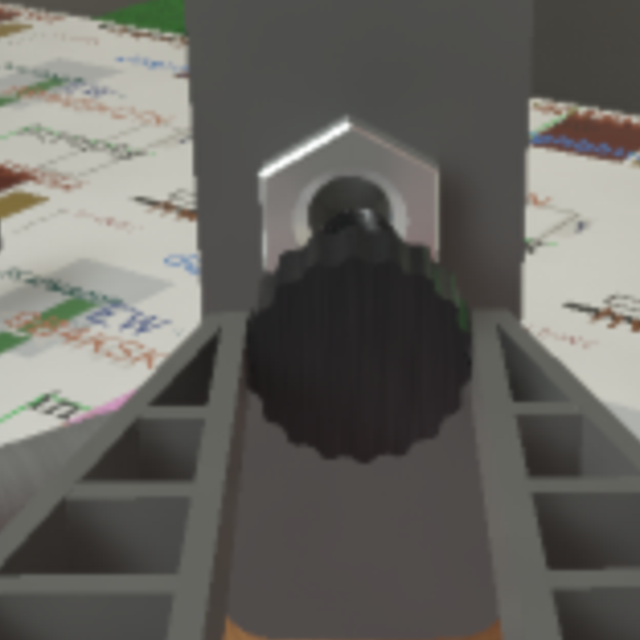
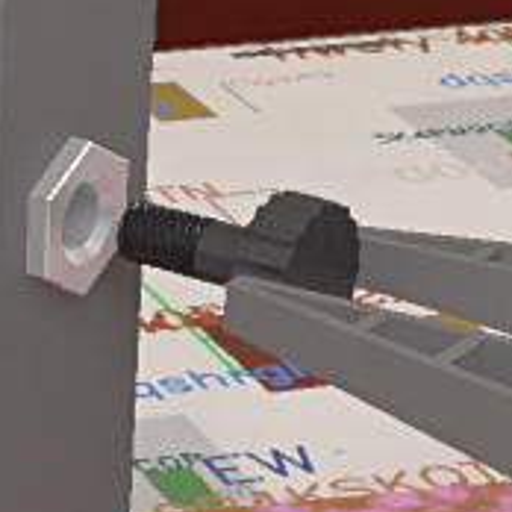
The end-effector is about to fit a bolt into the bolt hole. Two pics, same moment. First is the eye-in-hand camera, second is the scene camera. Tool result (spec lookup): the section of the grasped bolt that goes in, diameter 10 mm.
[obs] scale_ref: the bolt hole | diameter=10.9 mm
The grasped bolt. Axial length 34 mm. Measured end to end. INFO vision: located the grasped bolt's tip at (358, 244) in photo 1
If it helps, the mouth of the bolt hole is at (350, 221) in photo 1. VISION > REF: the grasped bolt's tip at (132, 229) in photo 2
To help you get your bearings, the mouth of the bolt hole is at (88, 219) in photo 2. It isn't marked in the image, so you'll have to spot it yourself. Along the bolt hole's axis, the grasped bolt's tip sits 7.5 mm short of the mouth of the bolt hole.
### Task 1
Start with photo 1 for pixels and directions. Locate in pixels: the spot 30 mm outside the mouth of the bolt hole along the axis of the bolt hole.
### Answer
(350, 319)
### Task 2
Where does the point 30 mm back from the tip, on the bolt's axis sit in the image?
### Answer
(358, 347)
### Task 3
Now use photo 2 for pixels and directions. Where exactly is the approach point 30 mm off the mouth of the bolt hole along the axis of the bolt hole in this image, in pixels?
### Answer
(253, 264)
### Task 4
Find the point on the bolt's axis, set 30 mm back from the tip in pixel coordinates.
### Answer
(299, 274)
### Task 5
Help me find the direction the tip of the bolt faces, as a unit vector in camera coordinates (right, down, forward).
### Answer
[-0.85, -0.20, 0.48]
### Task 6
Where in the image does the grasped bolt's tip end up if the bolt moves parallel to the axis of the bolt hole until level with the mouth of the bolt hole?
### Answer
(91, 218)
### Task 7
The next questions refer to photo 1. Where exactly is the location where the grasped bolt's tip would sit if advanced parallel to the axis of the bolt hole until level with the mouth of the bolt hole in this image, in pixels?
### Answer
(357, 222)
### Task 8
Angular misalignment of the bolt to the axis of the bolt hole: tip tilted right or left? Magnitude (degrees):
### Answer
0°
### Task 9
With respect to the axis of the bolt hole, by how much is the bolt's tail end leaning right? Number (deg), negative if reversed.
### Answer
0
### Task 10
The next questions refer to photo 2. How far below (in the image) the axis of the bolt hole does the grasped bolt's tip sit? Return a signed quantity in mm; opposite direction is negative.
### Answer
0
